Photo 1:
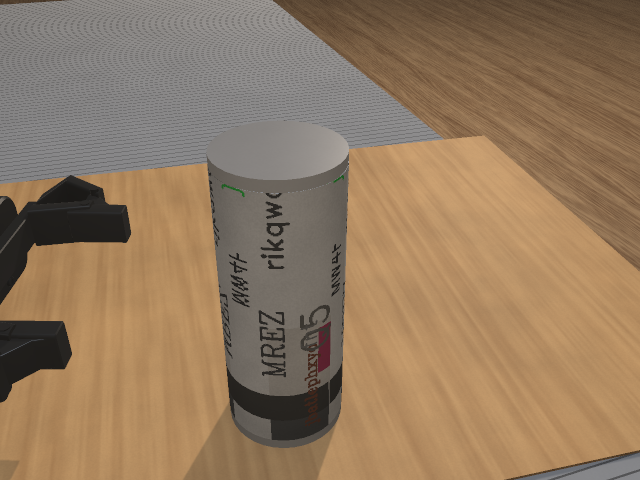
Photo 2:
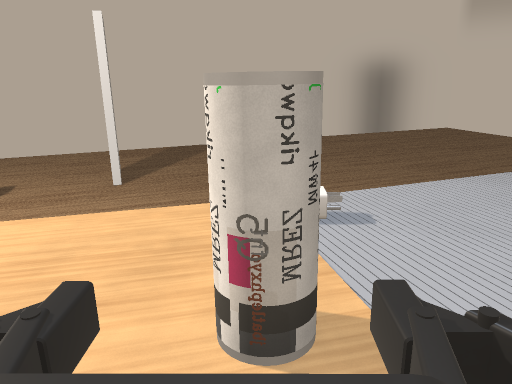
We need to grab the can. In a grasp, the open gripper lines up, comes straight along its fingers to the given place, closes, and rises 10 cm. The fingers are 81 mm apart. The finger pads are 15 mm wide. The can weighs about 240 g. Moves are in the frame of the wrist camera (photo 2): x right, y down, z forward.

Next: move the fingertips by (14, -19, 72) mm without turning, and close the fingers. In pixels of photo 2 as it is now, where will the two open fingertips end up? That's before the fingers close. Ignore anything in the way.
(186, 223) and (356, 222)

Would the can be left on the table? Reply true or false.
false
